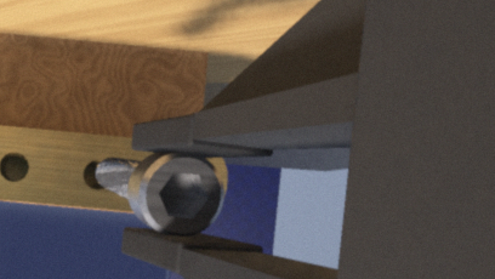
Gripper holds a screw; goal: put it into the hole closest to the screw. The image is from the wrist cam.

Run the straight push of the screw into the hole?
Not yet. Swing the screw's back end 2° left and 4° up in the image, pivoting on its tip. Then slide it straight in.
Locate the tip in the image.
[111, 173]
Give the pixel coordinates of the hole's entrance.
[97, 174]
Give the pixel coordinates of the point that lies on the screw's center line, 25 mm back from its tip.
[130, 179]
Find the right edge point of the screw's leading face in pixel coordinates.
[126, 173]
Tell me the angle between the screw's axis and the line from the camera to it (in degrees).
12°
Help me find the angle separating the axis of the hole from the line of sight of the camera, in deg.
8°
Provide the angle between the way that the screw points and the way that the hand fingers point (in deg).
15°
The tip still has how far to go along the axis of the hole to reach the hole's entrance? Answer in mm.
Can't tell exactly when looking along the axis: probably 26 to 45 mm. A look from the side would help.
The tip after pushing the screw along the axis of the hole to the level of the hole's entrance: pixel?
[98, 174]
